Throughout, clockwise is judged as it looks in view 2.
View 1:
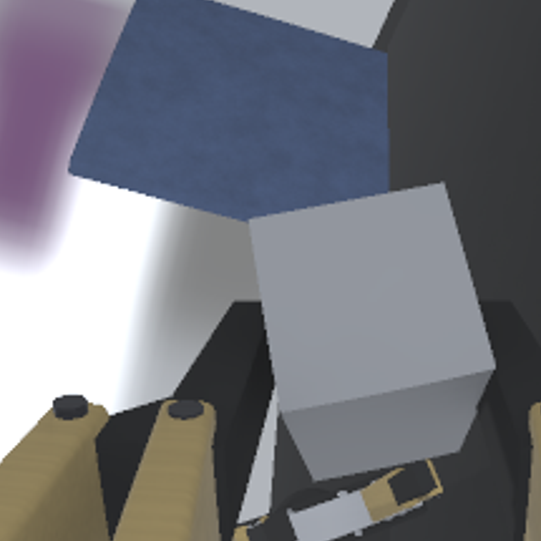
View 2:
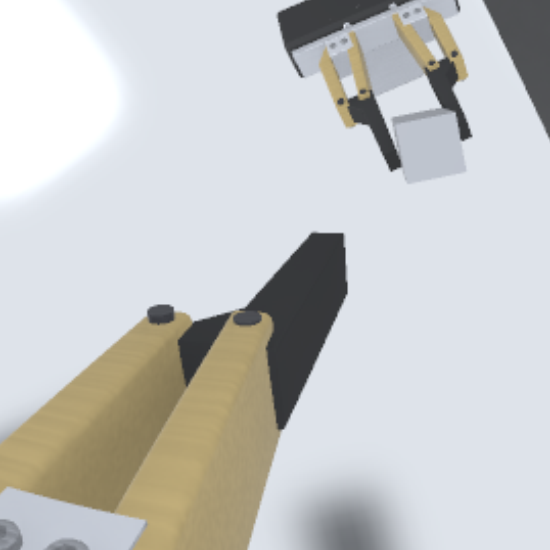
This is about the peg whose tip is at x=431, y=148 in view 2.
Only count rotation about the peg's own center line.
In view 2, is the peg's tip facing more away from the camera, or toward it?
Toward

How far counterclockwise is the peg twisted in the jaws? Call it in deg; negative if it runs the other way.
-12

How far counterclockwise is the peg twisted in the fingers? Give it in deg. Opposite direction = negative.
-12
